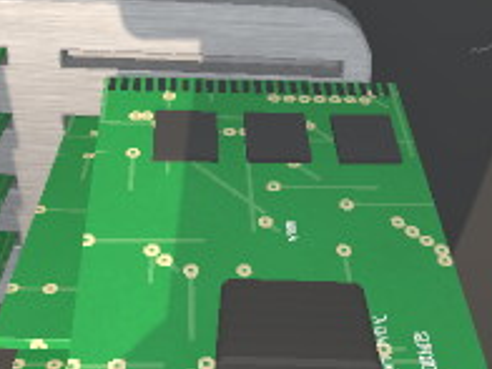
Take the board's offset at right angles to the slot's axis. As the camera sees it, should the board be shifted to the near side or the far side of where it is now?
the far side
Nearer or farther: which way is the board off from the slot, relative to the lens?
Nearer
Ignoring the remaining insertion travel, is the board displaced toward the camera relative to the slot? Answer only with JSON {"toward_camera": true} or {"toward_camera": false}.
{"toward_camera": true}
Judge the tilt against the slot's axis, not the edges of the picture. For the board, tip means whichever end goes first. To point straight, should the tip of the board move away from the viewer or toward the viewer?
away
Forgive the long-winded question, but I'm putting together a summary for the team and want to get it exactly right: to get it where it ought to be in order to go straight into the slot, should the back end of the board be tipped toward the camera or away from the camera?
Toward
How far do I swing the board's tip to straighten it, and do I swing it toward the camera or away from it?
14°, away from the camera
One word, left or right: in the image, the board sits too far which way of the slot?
right
